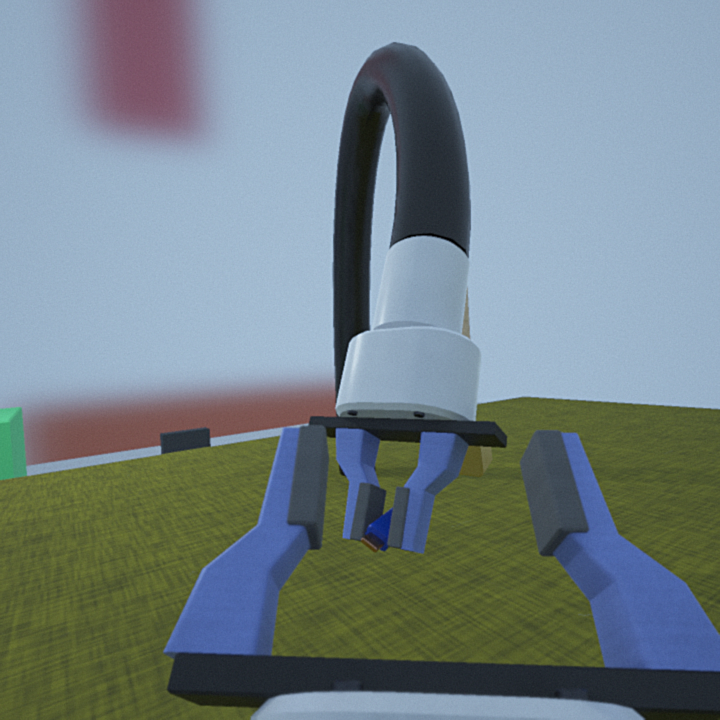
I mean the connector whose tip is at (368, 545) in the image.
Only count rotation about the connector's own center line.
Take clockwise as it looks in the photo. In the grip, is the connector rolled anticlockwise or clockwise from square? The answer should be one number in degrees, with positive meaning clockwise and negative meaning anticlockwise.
29
